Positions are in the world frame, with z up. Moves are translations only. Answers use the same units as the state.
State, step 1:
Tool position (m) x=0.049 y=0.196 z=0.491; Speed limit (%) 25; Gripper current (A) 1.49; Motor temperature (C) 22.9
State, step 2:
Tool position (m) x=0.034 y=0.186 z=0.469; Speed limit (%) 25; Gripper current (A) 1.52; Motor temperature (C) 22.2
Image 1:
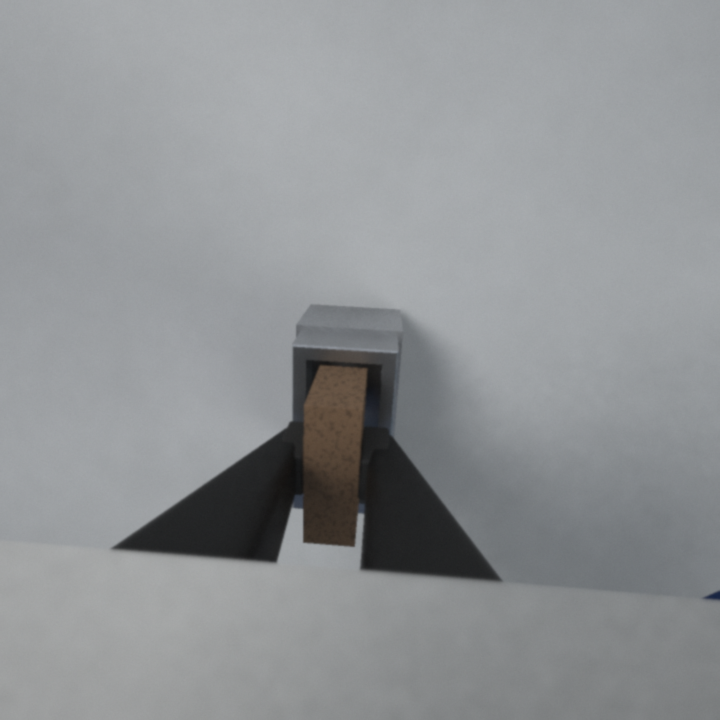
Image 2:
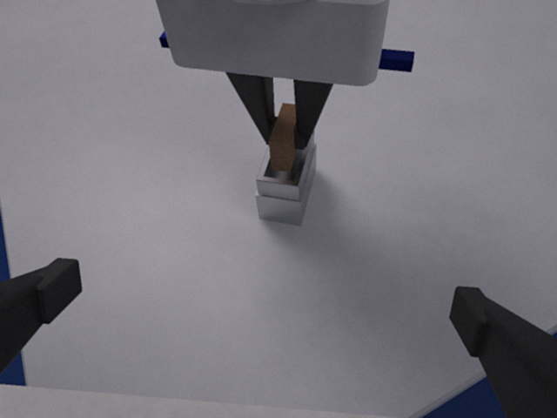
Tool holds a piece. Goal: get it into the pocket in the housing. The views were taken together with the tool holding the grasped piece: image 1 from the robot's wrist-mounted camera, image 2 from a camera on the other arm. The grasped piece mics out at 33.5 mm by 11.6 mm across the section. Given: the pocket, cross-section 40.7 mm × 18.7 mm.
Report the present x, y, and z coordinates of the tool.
x=0.034 y=0.186 z=0.469

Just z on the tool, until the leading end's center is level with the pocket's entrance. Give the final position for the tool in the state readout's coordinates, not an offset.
x=0.034 y=0.186 z=0.469
